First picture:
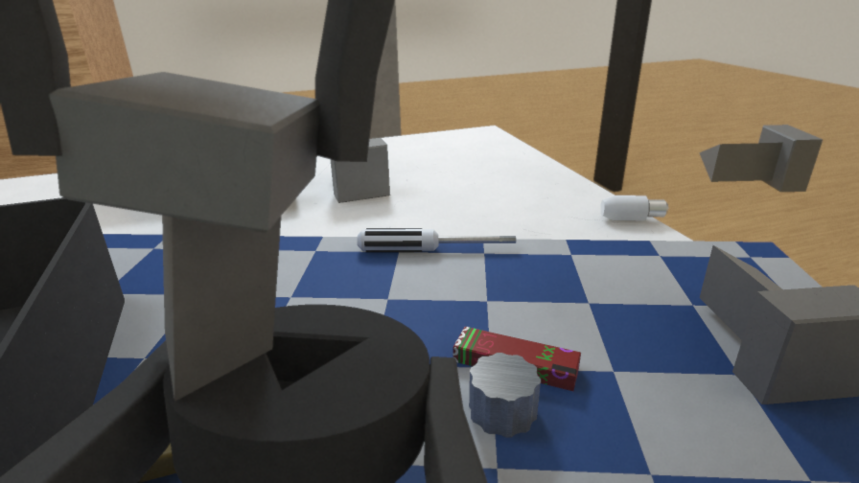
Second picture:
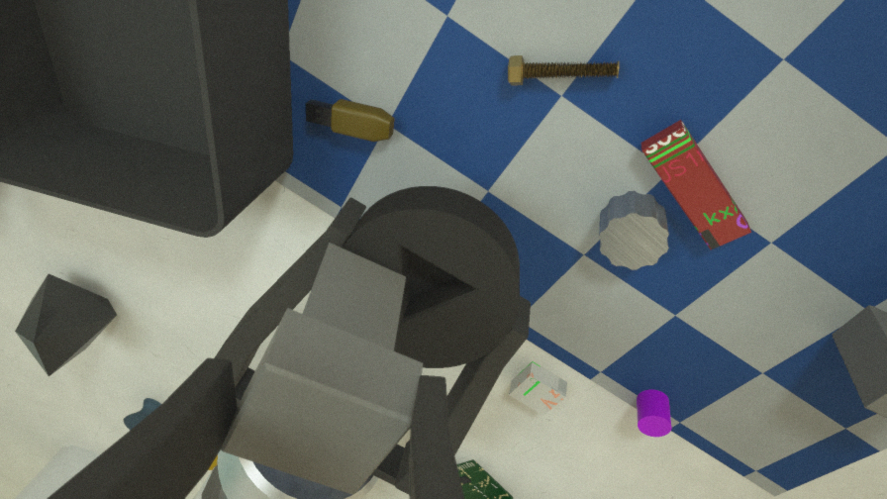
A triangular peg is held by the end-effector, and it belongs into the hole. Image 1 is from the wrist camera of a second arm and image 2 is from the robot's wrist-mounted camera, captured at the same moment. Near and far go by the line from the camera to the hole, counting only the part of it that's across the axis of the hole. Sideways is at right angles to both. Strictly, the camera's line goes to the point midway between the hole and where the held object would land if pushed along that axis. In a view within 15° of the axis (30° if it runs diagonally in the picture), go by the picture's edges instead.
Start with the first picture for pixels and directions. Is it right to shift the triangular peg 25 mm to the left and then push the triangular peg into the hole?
Not yet. That move goes the wrong way. Tilt the triangular peg's back end 5 deg to the left and 7 deg further from the camera, pivoting on its leading end. Shift the triangular peg 25 mm to the right. Then push it straight in.

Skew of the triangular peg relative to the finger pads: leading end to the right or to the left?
left
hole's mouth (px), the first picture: (302, 350)
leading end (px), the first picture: (205, 358)
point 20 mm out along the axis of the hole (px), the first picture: (299, 283)
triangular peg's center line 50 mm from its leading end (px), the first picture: (207, 174)
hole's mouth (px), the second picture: (426, 286)
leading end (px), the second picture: (358, 276)
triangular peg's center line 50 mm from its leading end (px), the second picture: (328, 385)
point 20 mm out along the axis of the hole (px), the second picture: (417, 319)
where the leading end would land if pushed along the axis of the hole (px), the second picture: (359, 274)
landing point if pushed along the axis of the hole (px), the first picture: (206, 363)

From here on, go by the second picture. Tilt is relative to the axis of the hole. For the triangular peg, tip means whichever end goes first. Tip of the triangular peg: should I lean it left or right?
Right.

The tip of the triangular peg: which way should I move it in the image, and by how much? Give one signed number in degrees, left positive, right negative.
-6°
